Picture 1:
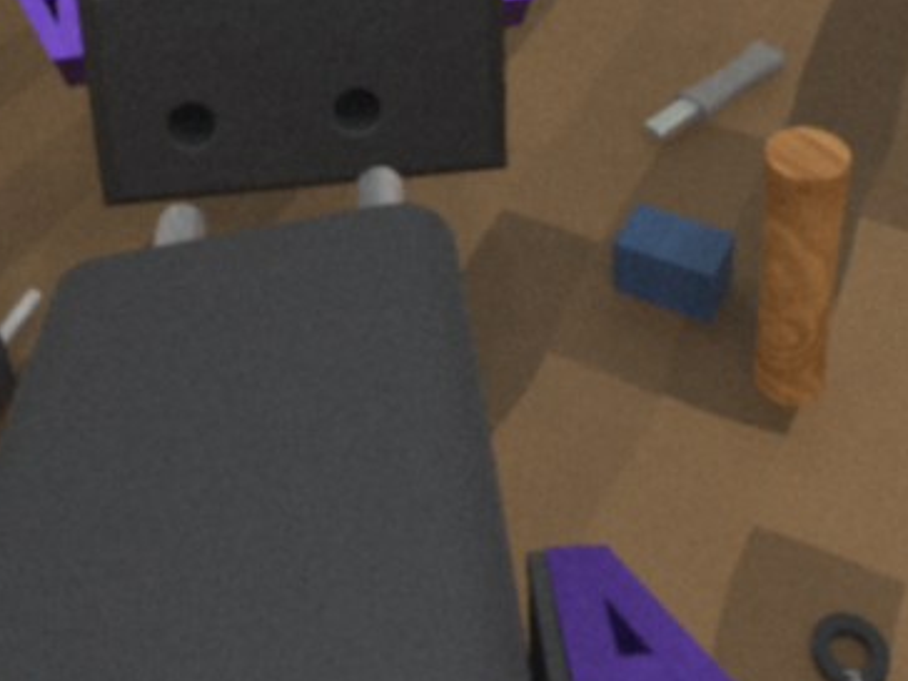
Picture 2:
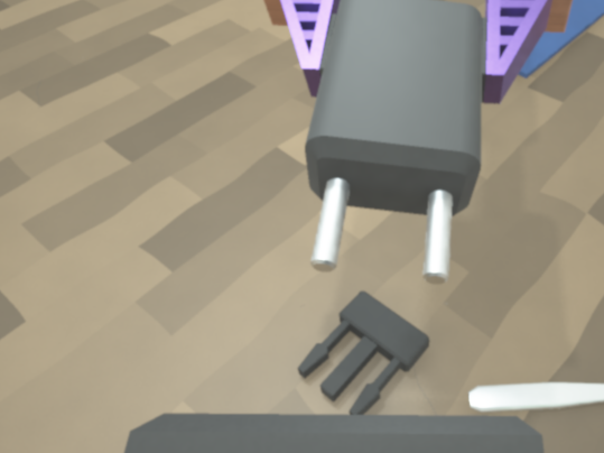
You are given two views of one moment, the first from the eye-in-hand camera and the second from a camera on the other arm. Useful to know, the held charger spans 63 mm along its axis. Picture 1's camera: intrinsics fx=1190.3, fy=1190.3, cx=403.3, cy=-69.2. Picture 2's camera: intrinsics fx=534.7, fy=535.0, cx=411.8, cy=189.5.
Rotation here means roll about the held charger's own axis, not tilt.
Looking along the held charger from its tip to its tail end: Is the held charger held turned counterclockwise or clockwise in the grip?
Clockwise
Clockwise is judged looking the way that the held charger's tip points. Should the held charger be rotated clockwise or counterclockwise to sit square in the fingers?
Clockwise
